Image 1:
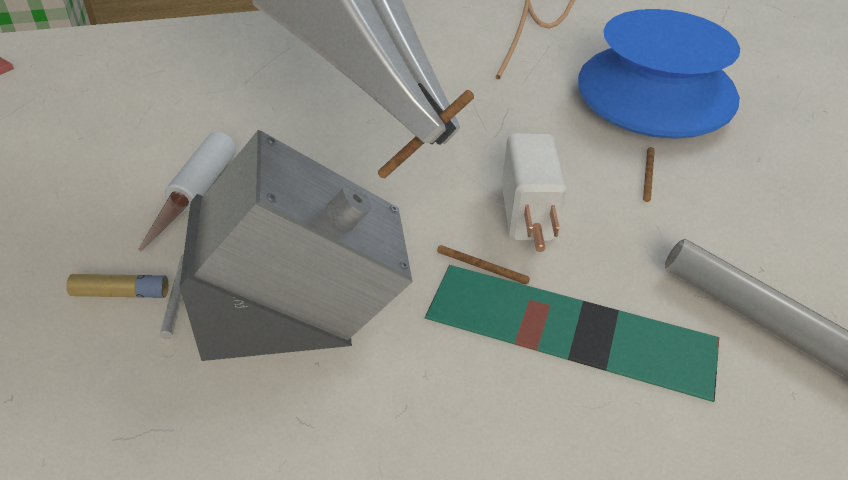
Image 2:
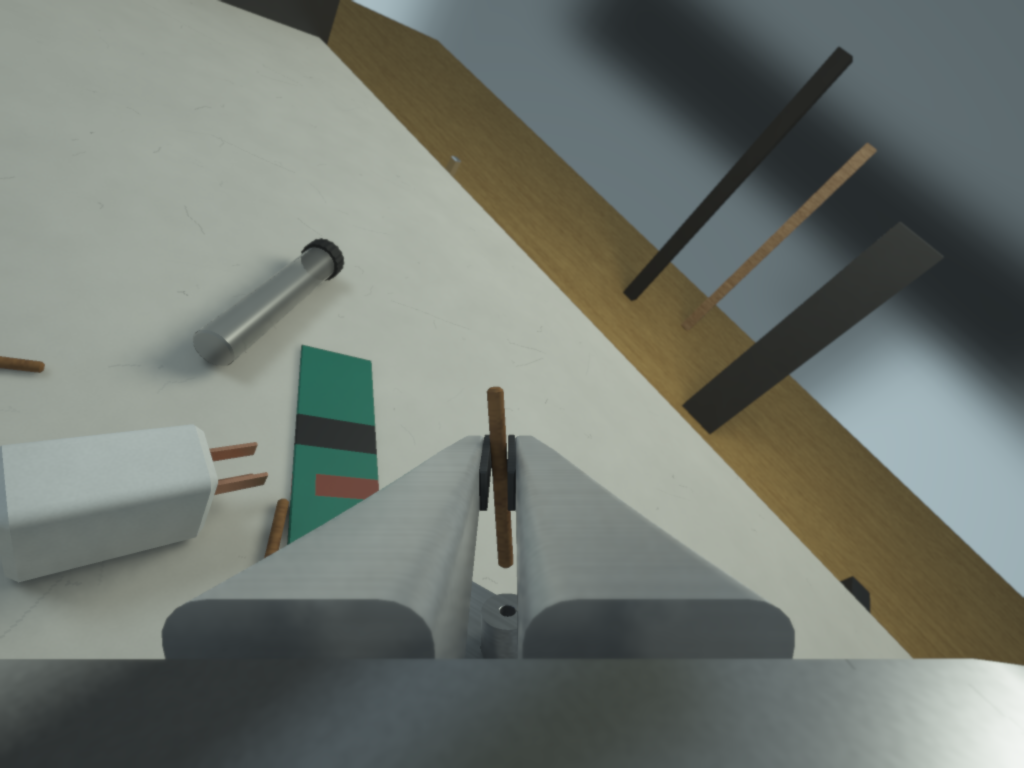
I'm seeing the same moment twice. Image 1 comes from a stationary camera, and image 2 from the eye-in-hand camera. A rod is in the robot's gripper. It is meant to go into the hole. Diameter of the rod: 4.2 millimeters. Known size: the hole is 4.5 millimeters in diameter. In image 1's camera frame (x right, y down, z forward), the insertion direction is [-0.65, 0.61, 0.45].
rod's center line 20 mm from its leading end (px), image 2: x=501, y=495
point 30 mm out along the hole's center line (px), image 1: x=405, y=148
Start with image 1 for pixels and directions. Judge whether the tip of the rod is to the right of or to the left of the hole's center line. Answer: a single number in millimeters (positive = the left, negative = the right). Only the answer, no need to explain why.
-0.2
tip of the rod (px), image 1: x=380, y=175
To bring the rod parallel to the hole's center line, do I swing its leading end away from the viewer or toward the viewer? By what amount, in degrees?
3 degrees away
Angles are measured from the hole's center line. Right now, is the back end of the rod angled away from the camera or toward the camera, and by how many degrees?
Away from the camera, 3 degrees
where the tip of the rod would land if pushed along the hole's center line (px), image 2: x=504, y=610
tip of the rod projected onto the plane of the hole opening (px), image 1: x=358, y=198
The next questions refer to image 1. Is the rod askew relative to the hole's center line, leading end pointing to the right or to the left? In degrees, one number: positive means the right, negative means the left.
-3
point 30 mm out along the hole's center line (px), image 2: x=510, y=511
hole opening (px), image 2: x=507, y=610
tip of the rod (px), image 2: x=506, y=565
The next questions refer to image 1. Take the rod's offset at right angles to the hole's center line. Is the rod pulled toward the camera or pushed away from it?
pushed
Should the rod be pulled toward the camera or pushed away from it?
pulled
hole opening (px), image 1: x=357, y=198
